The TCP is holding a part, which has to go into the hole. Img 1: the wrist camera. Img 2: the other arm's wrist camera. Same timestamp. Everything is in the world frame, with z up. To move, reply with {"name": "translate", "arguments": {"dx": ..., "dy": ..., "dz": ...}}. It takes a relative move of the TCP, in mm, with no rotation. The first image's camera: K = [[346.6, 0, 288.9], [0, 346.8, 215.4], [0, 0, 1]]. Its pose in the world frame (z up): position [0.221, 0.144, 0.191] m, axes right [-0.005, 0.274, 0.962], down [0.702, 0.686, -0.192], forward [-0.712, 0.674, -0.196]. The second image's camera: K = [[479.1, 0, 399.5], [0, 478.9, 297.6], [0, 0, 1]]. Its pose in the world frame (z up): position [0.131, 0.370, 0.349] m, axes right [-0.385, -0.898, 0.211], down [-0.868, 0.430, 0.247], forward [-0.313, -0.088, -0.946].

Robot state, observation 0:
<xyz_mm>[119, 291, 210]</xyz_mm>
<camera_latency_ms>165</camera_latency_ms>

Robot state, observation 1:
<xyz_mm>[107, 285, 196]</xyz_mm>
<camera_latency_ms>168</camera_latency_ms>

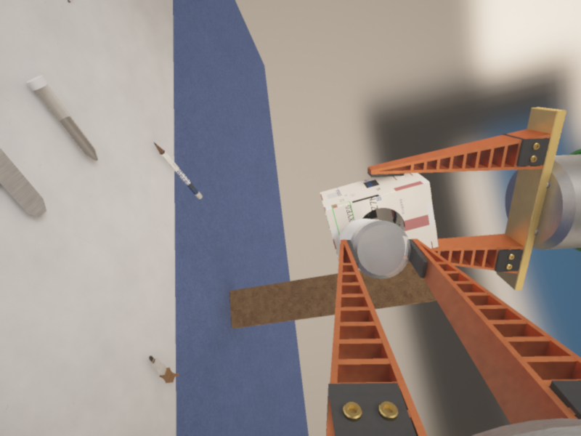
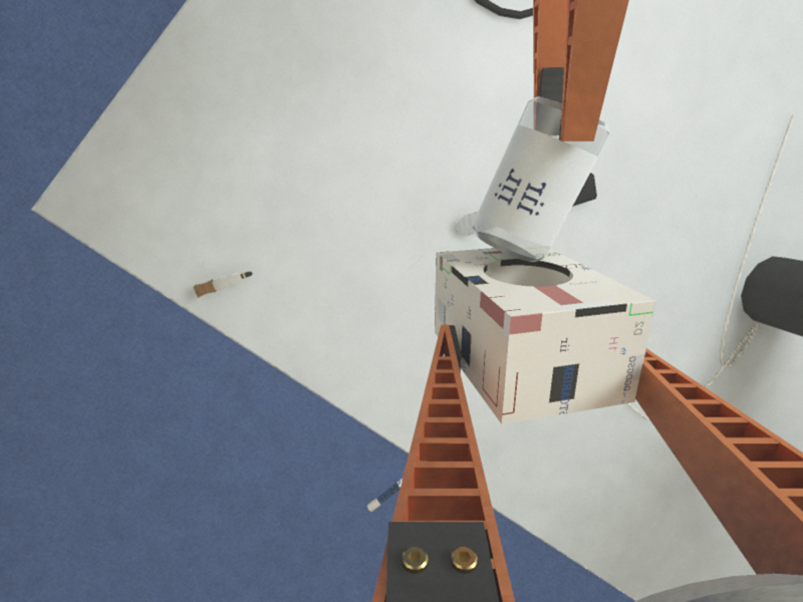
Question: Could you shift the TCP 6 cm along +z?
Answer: {"name": "translate", "arguments": {"dx": 0, "dy": 0, "dz": 60}}
